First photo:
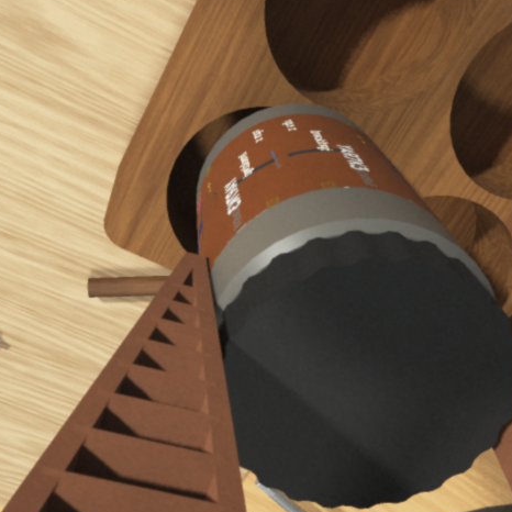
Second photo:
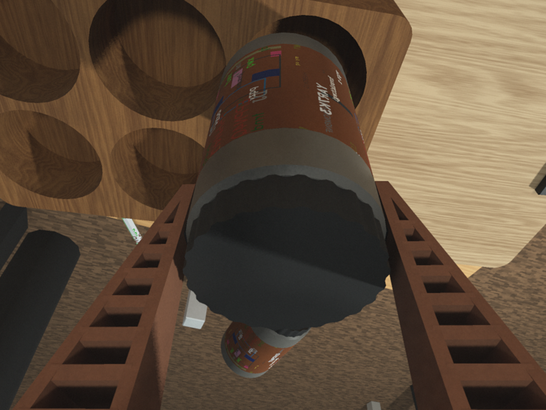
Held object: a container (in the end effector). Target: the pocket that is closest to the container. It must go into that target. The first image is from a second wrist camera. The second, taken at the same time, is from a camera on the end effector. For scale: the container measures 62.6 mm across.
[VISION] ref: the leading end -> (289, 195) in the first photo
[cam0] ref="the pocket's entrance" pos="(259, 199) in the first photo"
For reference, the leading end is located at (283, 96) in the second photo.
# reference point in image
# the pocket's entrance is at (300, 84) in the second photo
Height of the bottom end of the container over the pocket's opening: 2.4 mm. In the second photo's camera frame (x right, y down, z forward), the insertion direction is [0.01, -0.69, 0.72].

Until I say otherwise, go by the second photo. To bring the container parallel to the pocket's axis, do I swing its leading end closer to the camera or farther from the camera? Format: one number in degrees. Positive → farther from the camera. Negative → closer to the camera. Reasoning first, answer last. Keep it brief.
Leading end at (283, 96)
50 mm back along its center line: (284, 157)
If it were straight, that would be at (284, 157)
The difference has a component of 0.0 px farther from the camera
At about 2.01 px/mm, that's 0.0 / 2.01 = 0.0 mm
Its rear end leans asin(0.0 / 50) = 0° that way
=> 0
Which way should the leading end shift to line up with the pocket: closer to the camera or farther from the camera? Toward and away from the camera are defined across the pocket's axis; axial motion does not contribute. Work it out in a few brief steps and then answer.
The second photo: leading end at (283, 96), pocket at (300, 84)
The first photo: leading end at (289, 195), pocket at (259, 199)
Let g be the gap along the axis, d the offset away from the second photo's camera, and s the offset to the right in the second photo
s ≈ -8.9 mm
In the second photo it looks 4.8 mm out along the axis: 0.45 g + 0.89 d + 0.05 s = 4.8
In the first photo it looks 1.3 mm out along the axis: 0.37 g - 0.81 d - 0.46 s = 1.3
Solving: g = 2.5 mm, d = 4.6 mm
=> closer
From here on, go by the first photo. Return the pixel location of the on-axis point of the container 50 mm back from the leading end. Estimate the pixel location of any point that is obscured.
(314, 261)
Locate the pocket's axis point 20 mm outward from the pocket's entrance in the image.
(265, 222)
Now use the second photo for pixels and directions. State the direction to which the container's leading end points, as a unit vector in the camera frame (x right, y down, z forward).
[0.01, -0.69, 0.72]
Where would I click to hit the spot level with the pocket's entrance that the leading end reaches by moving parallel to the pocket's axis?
(283, 93)
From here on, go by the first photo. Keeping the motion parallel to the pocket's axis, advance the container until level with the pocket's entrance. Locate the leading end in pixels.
(288, 192)
